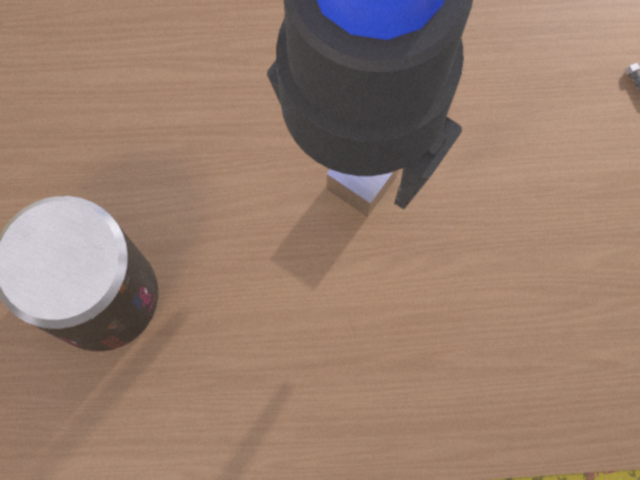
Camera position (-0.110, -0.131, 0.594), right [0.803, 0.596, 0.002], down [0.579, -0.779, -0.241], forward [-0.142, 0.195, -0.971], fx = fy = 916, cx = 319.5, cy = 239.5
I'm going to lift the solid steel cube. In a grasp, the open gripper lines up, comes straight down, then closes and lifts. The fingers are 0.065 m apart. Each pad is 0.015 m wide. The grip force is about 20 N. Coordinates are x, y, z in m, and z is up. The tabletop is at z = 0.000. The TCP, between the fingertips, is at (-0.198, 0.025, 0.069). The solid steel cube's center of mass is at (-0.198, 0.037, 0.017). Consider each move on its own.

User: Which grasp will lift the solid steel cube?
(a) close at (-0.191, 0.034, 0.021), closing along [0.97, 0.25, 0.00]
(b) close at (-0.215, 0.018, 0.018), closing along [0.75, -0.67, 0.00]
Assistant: (a)

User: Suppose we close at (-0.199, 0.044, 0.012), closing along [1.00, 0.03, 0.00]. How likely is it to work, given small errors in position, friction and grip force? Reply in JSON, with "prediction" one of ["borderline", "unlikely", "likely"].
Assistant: {"prediction": "likely"}

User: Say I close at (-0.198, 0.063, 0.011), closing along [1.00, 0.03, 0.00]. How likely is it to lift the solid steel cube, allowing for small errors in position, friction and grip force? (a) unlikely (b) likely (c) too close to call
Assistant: a

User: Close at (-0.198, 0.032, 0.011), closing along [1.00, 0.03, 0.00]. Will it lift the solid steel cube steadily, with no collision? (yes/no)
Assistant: yes

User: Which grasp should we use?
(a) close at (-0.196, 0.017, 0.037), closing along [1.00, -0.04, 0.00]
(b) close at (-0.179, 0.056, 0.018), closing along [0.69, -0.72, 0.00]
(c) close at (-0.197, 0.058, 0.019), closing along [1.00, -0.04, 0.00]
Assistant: (c)

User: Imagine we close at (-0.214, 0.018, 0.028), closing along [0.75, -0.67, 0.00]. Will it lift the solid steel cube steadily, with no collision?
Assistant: No

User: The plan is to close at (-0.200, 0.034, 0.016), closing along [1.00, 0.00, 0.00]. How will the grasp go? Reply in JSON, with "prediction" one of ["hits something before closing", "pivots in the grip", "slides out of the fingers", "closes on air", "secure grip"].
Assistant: {"prediction": "secure grip"}

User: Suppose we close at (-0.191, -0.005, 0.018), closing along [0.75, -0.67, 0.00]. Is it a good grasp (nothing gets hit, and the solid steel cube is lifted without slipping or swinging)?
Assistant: No

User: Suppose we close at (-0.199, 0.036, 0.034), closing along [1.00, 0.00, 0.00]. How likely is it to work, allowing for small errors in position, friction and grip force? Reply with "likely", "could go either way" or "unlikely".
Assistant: could go either way
